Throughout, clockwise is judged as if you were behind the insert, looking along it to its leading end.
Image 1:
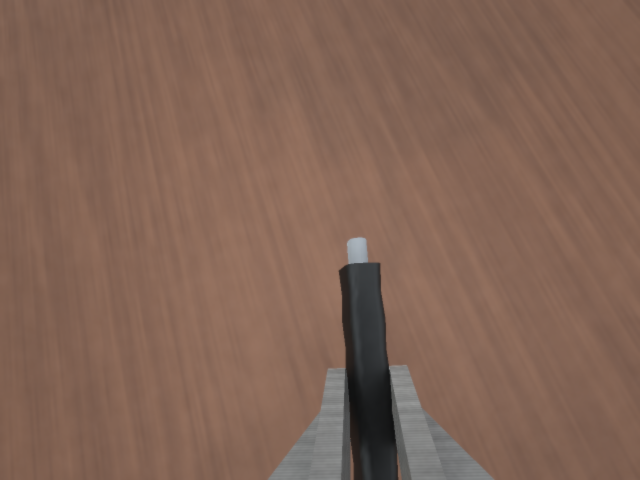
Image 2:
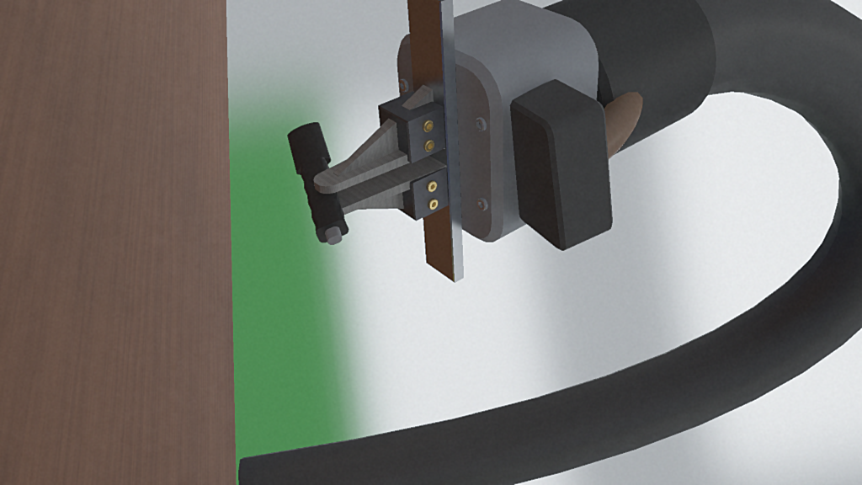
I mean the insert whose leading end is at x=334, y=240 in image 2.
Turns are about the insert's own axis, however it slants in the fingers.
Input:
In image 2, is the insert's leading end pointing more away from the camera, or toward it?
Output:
toward
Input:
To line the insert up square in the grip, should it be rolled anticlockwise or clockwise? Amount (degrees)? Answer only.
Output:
14 degrees anticlockwise
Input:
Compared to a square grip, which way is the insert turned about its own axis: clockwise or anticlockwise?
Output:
clockwise
